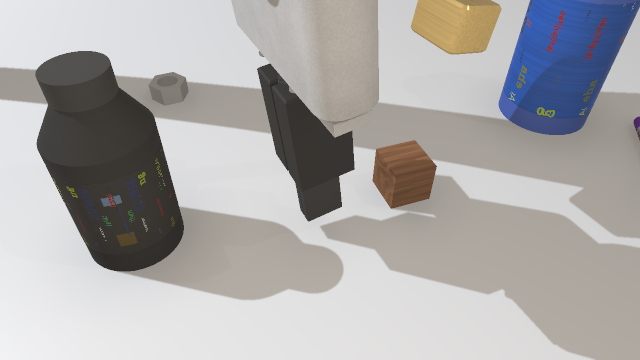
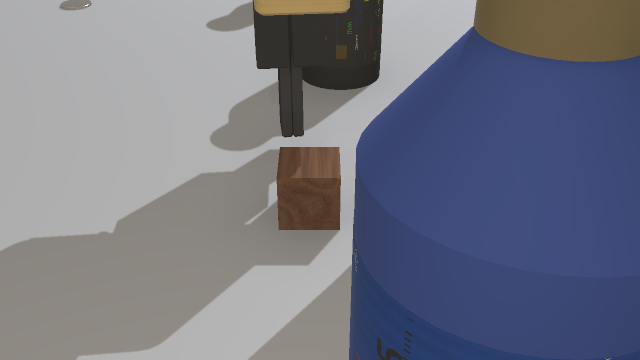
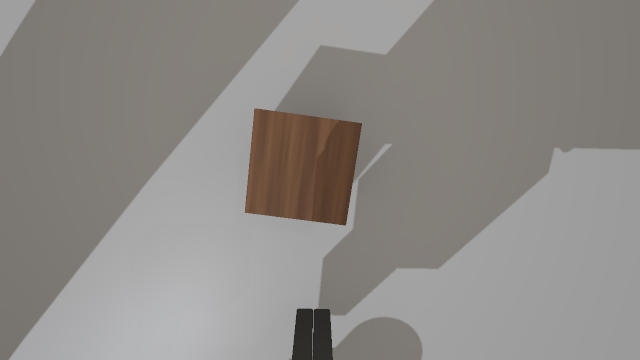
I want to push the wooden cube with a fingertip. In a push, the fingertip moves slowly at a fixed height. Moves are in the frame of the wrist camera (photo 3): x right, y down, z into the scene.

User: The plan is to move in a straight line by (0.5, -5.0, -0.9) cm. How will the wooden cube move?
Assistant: It slides, and turns counterclockwise by about 25° (seen from above).

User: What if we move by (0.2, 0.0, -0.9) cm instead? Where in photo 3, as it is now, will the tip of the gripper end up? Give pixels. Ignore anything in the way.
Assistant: (317, 348)
